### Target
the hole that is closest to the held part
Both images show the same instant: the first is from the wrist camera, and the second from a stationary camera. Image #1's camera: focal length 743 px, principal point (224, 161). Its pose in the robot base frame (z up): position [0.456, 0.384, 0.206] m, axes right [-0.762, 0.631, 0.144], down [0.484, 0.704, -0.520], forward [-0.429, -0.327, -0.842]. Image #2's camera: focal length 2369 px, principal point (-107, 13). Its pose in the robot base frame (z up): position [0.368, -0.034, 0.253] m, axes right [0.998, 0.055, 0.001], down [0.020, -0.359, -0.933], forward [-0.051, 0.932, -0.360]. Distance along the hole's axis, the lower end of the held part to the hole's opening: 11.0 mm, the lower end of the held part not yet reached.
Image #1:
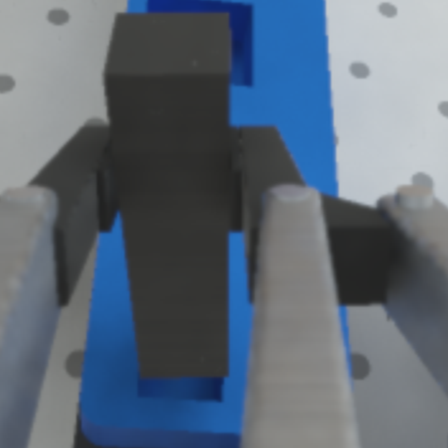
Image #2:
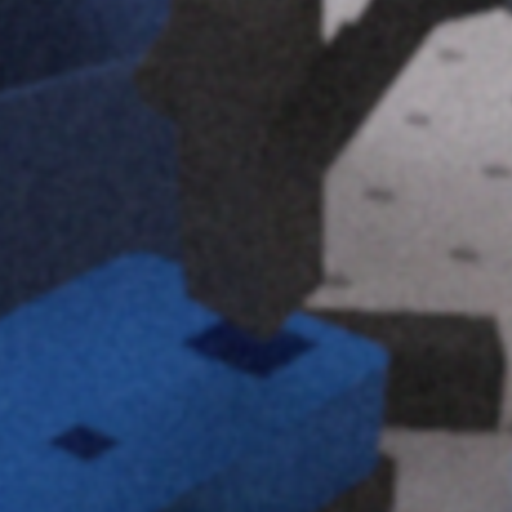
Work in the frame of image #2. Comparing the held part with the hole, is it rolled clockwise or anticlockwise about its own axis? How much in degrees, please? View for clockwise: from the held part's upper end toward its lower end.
0 degrees
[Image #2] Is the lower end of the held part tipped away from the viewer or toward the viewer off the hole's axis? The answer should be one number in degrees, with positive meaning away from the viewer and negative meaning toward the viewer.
20
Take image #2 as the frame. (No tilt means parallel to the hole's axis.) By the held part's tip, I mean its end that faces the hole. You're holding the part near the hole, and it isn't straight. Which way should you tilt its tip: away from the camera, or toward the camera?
toward
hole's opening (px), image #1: (182, 357)
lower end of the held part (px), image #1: (185, 341)
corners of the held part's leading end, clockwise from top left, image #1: (146, 308), (227, 308), (228, 377), (140, 378)
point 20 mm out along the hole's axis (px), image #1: (191, 328)
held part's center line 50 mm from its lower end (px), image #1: (176, 163)
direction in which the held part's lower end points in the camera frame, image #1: [0.00, 0.77, 0.64]
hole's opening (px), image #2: (250, 343)
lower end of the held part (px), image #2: (254, 290)
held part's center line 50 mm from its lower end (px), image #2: (249, 88)
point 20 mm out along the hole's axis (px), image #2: (256, 246)
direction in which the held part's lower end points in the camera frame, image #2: [0.11, 0.76, 0.64]
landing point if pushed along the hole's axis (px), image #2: (251, 344)
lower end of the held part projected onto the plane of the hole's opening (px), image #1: (180, 357)
